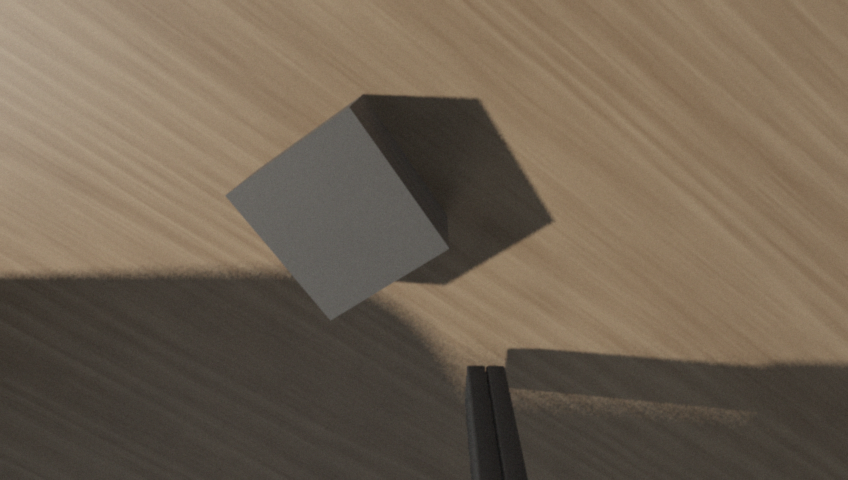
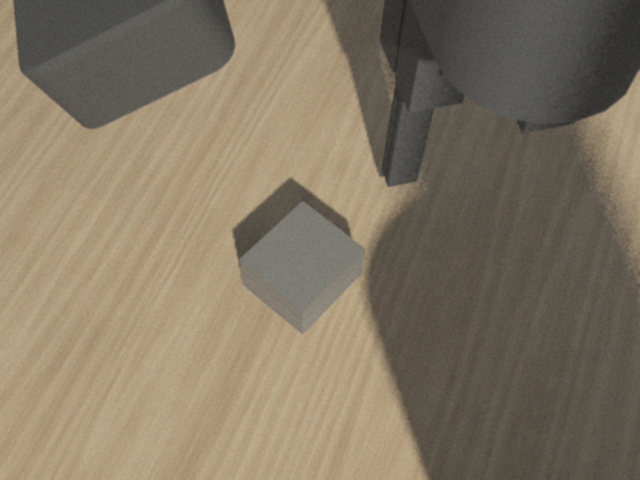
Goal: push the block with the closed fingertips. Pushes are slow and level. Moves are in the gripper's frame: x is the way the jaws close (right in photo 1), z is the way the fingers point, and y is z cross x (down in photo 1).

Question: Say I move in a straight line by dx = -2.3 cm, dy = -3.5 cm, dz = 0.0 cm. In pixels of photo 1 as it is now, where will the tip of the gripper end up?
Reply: (381, 248)

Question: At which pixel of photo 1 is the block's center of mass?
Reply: (346, 206)

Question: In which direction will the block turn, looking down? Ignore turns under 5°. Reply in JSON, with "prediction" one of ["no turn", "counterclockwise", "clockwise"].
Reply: {"prediction": "no turn"}
